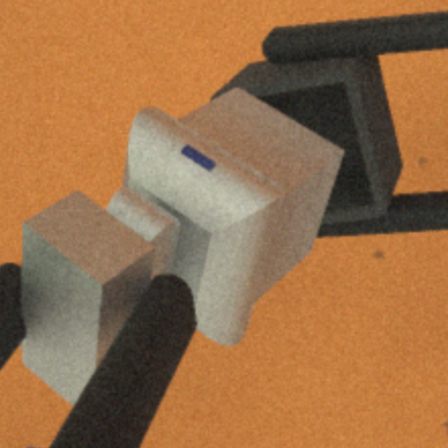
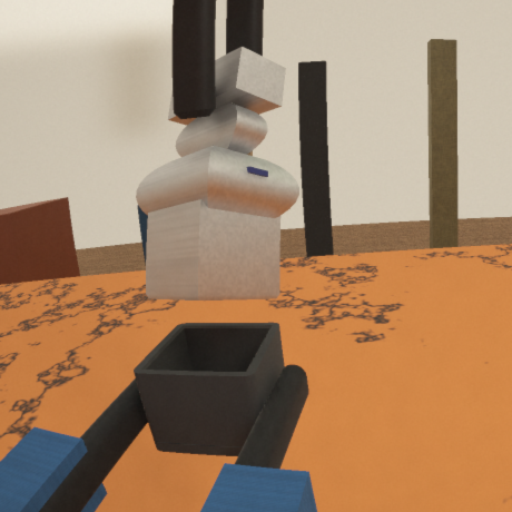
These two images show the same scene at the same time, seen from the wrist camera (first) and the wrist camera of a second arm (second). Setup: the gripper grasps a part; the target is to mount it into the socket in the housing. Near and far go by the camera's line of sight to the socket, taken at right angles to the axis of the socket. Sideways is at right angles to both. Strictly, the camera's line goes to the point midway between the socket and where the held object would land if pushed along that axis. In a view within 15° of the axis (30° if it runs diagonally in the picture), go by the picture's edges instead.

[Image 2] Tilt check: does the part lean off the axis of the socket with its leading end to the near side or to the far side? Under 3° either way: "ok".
near side

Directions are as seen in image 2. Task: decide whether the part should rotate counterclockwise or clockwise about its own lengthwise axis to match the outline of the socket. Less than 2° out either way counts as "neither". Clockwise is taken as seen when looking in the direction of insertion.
counterclockwise

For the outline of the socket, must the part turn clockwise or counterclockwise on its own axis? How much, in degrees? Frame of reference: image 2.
counterclockwise, 33°

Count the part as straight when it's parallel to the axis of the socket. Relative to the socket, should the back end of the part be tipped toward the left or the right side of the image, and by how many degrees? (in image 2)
Toward the left side, 8 degrees

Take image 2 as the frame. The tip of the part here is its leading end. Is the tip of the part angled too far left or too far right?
Too far left

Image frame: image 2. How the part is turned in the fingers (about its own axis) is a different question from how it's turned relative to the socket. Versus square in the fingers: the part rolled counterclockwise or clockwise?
clockwise
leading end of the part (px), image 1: (277, 168)
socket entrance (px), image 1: (297, 155)
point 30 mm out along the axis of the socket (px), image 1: (255, 216)
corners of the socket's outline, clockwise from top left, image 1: (221, 104), (343, 84), (373, 206), (255, 221)
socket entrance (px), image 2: (210, 346)
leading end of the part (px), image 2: (211, 299)
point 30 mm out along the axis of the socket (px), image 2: (194, 235)
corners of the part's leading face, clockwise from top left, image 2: (149, 298), (220, 297), (276, 298), (199, 300)
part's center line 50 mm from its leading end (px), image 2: (221, 113)
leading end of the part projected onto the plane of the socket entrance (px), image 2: (218, 346)
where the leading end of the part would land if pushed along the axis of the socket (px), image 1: (294, 144)
